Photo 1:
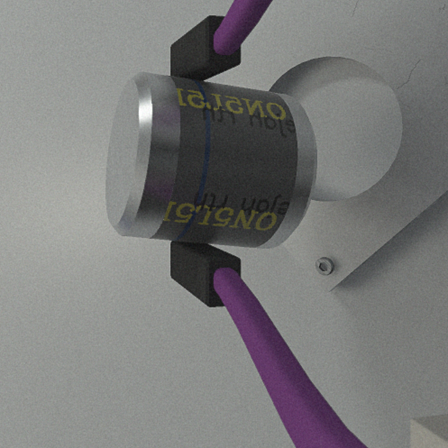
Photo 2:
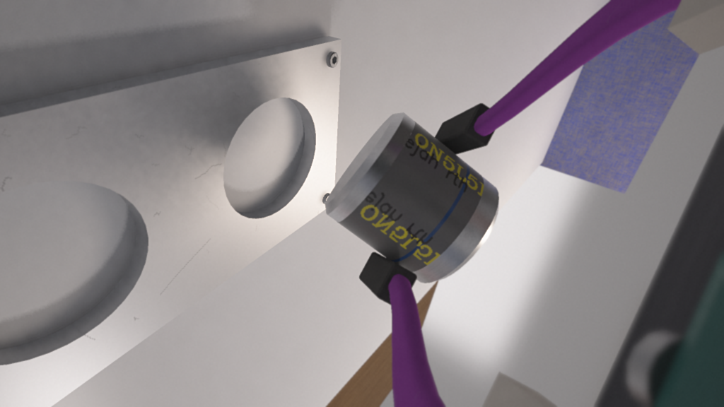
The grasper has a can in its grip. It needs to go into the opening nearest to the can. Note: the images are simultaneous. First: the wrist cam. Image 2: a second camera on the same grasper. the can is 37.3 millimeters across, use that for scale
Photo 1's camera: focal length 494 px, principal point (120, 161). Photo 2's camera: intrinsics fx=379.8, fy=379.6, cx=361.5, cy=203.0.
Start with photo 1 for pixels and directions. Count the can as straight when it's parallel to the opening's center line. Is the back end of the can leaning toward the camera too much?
No

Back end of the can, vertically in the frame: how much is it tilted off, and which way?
8°, up

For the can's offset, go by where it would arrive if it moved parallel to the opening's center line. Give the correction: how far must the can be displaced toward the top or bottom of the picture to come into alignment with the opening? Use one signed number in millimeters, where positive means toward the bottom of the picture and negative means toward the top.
-10.8 mm

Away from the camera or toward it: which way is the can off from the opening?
away

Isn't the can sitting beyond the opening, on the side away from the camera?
Yes
